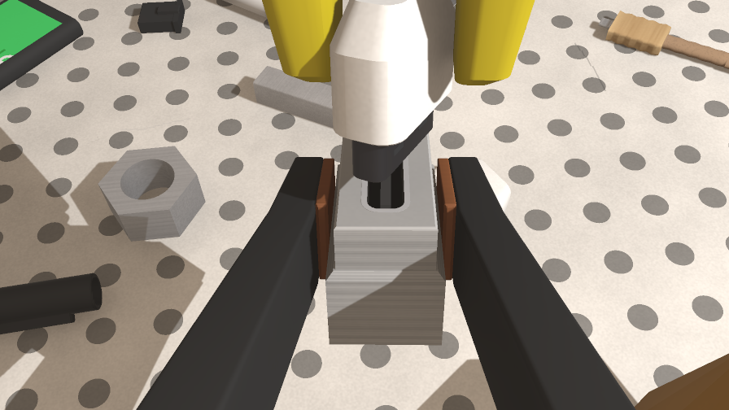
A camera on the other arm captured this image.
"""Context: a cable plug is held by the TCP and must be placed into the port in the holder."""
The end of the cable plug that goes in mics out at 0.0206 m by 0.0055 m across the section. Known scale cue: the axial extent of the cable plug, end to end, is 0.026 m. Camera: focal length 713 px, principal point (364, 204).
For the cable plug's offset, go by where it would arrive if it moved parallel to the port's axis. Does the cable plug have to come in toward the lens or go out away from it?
out
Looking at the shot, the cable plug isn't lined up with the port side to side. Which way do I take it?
Left
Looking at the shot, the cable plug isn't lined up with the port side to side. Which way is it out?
Right
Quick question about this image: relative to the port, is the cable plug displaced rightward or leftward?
It's displaced rightward.
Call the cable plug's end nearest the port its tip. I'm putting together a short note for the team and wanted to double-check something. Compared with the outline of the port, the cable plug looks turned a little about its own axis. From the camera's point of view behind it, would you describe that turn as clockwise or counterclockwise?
Clockwise
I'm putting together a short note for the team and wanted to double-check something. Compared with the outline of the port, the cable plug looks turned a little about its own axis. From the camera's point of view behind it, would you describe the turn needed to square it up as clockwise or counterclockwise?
Counterclockwise
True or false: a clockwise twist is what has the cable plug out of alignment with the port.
True
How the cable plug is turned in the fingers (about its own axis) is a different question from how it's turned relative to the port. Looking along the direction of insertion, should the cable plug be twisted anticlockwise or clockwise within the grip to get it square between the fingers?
anticlockwise
